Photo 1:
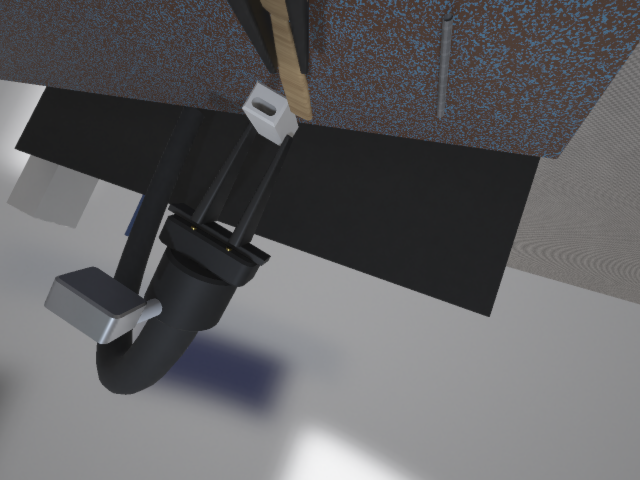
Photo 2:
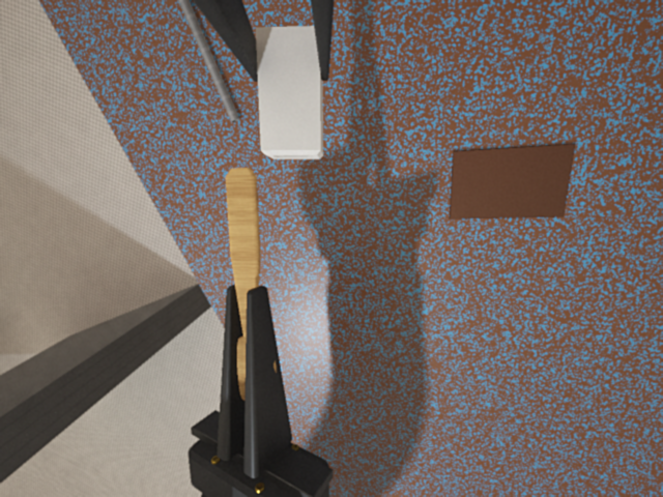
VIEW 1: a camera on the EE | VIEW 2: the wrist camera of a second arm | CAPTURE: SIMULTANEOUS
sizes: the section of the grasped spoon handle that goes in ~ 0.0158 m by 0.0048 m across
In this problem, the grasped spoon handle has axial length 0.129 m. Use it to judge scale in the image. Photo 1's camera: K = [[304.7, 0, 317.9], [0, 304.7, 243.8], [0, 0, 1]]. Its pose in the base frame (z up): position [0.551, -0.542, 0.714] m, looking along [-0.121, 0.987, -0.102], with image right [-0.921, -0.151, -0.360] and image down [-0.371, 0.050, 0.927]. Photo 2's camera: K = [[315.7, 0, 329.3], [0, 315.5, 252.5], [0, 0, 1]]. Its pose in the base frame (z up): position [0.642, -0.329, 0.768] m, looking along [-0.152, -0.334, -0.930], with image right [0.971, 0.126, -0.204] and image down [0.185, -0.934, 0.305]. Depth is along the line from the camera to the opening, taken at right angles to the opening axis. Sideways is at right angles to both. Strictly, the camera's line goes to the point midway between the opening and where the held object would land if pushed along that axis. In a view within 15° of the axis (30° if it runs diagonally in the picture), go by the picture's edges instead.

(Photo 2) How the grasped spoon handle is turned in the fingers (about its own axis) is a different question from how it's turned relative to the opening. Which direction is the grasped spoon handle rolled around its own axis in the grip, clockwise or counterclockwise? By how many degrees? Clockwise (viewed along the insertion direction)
clockwise, 25°

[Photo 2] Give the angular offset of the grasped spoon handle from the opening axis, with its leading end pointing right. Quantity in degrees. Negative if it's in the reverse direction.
0

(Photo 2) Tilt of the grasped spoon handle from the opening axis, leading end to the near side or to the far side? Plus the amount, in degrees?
0°

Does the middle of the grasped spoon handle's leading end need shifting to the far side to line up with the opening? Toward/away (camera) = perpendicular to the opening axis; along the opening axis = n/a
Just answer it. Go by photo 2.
no

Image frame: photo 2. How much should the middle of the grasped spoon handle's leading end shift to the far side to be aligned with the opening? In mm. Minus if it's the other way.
-12

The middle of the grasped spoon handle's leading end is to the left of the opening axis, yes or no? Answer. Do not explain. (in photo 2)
yes

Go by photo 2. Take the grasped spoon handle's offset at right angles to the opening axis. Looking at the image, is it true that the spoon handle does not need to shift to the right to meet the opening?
No
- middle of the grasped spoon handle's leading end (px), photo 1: (301,115)
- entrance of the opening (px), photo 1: (263,106)
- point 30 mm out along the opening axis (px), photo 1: (252,83)
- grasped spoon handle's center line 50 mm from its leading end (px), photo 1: (292,73)
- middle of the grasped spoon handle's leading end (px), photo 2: (240,168)
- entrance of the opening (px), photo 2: (292,156)
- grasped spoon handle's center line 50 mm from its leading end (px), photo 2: (246,267)
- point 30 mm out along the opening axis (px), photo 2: (294,220)
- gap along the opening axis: 5 mm
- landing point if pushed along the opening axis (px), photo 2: (240,158)
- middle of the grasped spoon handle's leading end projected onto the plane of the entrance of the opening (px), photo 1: (302,118)

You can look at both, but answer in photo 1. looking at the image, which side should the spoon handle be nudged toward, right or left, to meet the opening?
left
